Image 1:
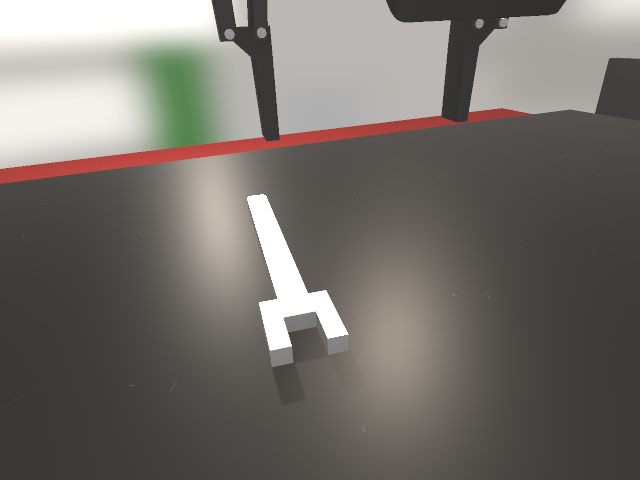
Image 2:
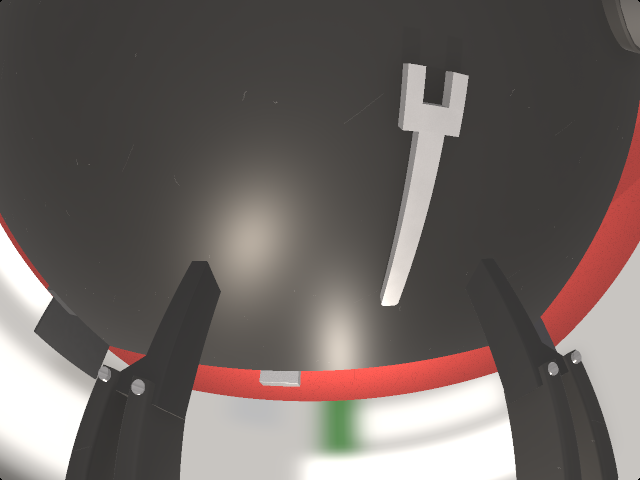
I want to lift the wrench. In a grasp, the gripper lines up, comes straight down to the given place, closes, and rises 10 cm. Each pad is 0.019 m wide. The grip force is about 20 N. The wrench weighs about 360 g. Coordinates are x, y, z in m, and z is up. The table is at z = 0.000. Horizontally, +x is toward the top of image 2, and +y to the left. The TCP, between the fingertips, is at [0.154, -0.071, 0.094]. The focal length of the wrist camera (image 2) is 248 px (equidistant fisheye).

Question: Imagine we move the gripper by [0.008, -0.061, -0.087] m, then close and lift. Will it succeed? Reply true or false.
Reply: true
